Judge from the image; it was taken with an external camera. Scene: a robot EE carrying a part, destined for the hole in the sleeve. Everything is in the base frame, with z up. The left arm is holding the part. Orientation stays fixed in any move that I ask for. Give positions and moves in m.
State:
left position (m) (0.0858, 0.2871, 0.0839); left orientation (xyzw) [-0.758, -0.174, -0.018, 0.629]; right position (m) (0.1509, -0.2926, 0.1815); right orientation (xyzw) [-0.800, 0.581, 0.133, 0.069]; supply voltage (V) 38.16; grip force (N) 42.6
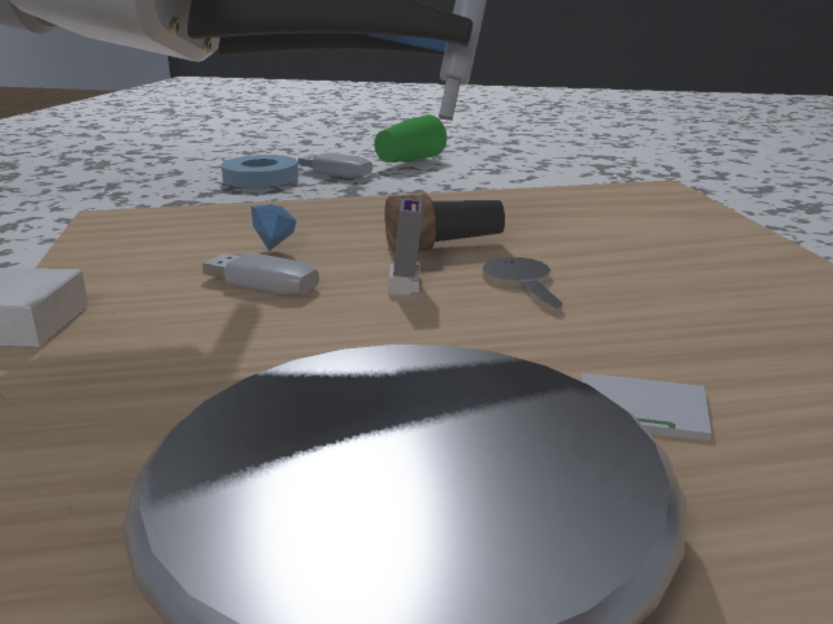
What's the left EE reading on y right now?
0.2871 m
